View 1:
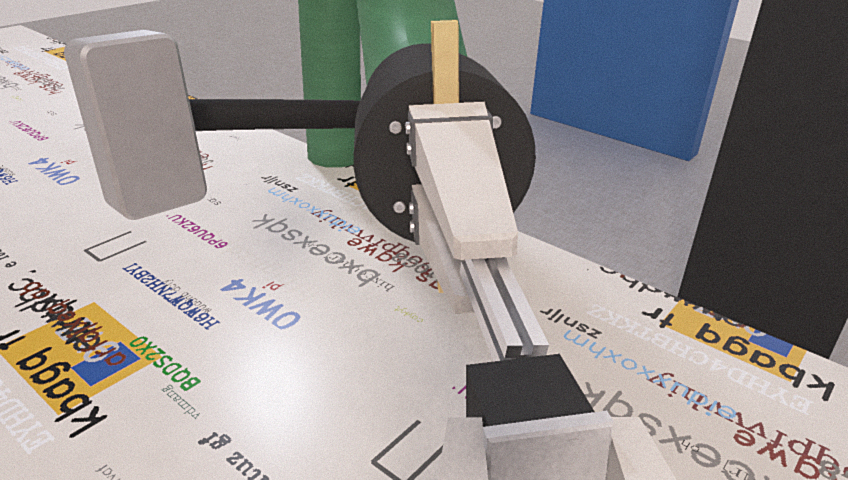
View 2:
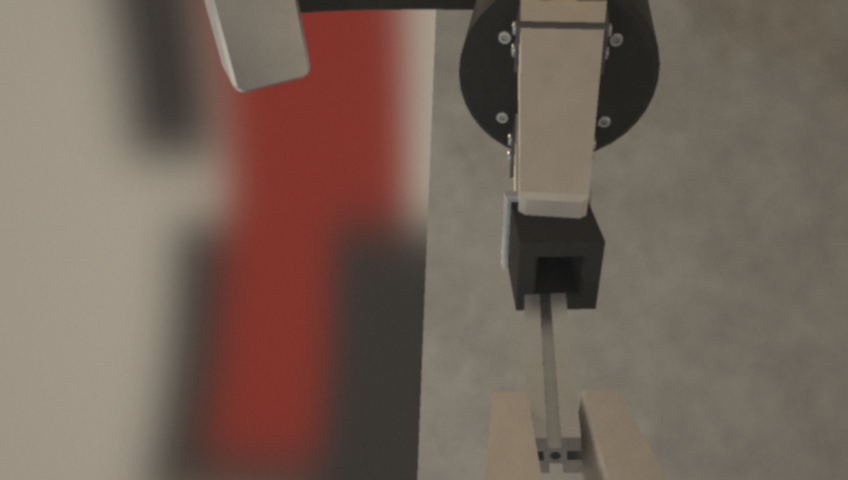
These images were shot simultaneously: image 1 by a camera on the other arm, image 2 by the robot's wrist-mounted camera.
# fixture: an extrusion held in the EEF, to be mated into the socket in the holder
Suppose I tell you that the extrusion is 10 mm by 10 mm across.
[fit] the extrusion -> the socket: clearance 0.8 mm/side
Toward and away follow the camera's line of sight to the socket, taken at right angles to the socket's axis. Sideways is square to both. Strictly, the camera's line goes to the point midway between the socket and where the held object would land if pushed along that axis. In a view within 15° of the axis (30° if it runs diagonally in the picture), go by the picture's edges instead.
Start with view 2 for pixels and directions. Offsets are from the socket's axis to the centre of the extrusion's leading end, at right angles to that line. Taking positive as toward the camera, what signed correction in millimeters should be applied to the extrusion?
+4 mm

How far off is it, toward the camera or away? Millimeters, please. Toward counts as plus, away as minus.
-4 mm

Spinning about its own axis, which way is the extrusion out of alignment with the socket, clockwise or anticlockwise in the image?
It's out anticlockwise.

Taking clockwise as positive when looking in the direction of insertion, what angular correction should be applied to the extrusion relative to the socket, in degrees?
7°

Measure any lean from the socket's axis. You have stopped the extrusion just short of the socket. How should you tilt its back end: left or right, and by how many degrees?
Right, 6°

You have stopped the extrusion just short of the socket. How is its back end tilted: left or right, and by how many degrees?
Left, 6°

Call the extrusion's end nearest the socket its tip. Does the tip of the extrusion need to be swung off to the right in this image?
No.

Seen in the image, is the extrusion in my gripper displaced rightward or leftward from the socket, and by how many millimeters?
Leftward, 5 mm

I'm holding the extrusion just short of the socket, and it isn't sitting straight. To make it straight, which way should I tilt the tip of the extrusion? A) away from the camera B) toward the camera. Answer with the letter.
B

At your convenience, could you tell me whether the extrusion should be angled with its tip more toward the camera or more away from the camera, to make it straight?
Toward

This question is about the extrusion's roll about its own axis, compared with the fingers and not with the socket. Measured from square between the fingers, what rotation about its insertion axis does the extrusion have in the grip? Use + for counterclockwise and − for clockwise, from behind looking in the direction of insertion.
7°

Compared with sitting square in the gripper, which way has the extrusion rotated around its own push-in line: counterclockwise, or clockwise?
It has rotated counterclockwise, by 7 degrees.
